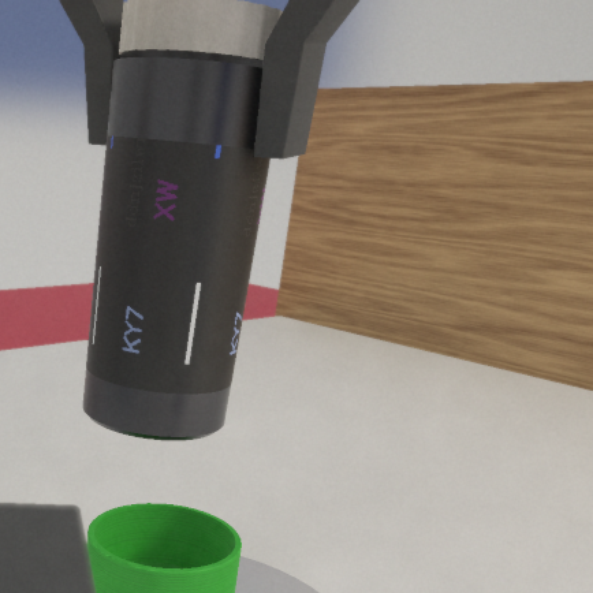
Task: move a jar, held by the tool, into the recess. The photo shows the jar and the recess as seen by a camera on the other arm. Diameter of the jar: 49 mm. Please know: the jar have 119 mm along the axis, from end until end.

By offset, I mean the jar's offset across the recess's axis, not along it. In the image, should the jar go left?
No

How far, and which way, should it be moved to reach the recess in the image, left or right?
7.9 mm right

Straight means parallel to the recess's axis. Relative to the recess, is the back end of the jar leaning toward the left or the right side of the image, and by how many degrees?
Toward the right side, 3 degrees

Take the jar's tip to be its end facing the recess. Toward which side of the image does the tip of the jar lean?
Left

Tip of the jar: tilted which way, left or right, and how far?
3° to the left
